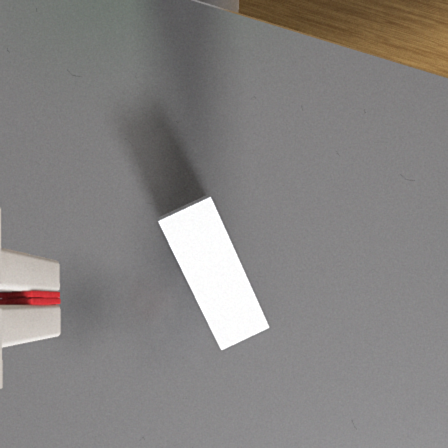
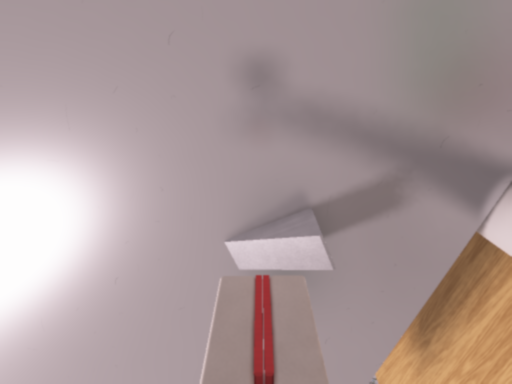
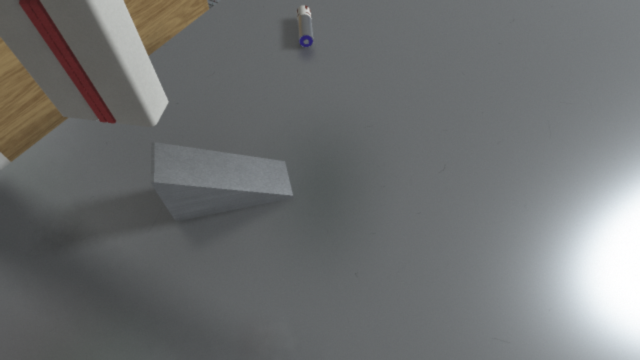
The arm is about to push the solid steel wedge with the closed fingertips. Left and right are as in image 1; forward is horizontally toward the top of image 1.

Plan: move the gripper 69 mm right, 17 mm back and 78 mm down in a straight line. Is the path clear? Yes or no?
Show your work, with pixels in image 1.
Path of the gripper's tip: (45, 298) to (224, 333)
Height above the table: 146 mm to 68 mm
Nothing is in the way.
Answer: Yes
